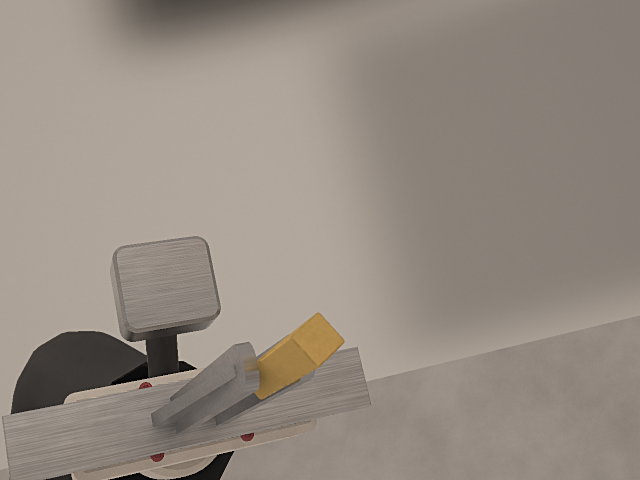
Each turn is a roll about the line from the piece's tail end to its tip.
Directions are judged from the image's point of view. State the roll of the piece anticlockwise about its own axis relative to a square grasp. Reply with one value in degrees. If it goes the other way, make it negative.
31
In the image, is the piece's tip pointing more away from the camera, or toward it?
Toward
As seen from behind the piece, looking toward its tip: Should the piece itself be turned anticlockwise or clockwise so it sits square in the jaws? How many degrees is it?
Anticlockwise, 31°
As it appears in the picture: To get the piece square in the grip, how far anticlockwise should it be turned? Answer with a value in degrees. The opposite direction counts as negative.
-31
